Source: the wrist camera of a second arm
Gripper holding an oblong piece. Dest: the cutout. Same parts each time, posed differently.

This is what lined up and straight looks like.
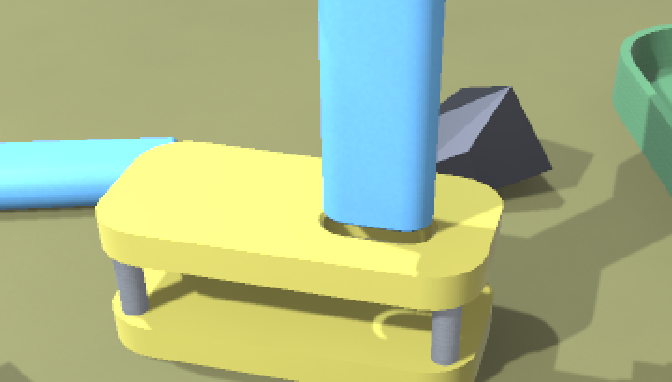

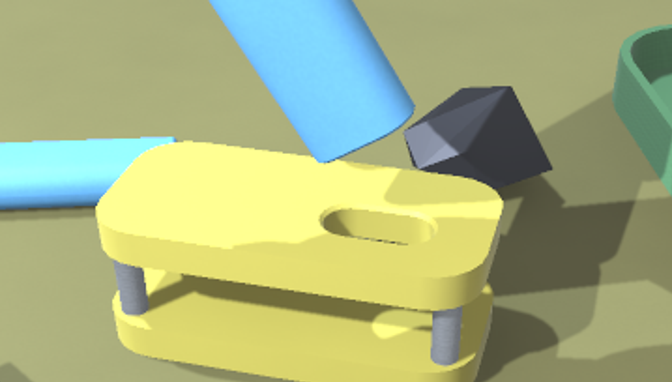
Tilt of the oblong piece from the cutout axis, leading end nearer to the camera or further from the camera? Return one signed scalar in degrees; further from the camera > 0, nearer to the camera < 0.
-6
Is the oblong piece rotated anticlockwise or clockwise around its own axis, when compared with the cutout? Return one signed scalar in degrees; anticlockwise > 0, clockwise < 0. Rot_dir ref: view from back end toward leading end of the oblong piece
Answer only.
-2
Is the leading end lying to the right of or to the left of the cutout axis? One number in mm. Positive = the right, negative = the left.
-2.1
